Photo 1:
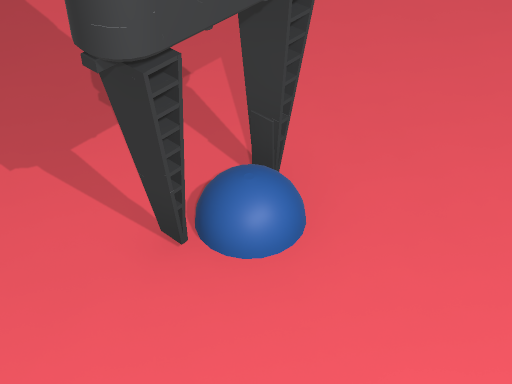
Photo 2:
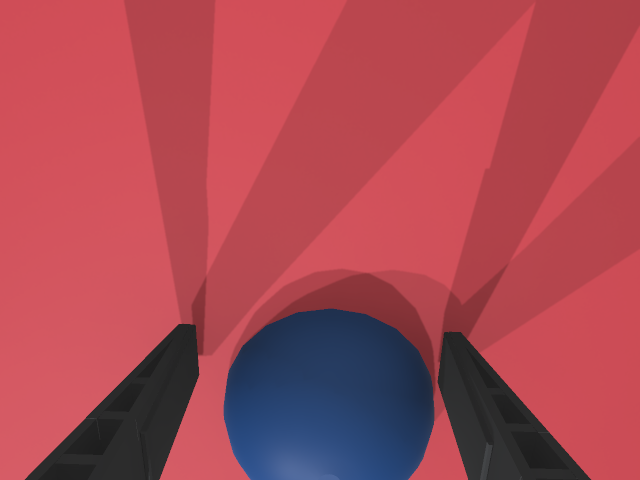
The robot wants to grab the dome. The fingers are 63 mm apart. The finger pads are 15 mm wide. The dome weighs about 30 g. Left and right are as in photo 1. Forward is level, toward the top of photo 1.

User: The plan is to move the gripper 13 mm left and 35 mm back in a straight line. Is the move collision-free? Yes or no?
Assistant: No
